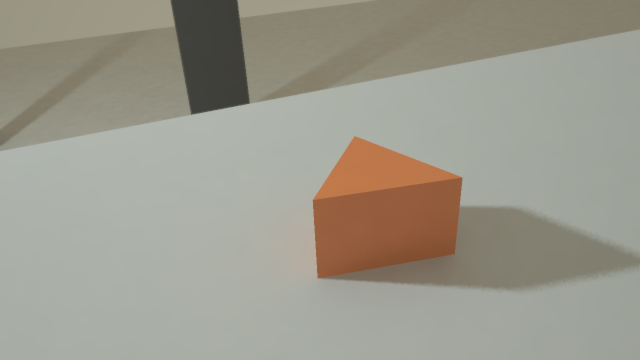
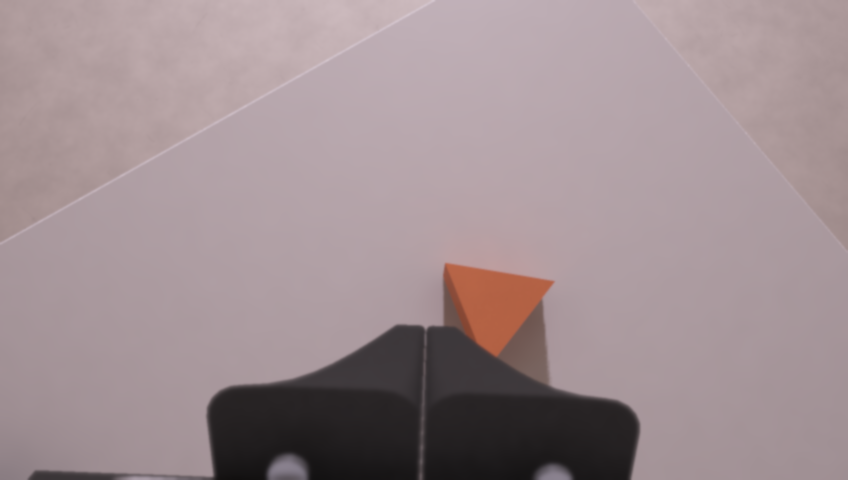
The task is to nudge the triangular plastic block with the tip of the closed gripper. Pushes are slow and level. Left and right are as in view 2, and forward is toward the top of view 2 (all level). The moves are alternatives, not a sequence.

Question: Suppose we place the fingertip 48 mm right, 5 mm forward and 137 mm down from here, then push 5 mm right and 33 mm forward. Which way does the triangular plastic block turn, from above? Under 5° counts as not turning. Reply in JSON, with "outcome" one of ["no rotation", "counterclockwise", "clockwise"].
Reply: {"outcome": "counterclockwise"}

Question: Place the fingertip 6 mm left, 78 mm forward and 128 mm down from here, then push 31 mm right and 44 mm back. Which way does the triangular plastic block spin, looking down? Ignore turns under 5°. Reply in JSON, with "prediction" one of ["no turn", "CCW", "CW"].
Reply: {"prediction": "CCW"}

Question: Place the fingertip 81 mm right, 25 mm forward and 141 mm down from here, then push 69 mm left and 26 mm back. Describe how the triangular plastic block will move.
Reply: It slides, and turns clockwise by about 20° (seen from above).

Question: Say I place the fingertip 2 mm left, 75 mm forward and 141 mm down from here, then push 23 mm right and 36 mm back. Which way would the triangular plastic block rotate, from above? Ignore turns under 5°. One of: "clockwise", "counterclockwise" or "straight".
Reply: counterclockwise

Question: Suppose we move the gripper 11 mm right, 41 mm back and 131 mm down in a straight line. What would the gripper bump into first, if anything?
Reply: Nothing
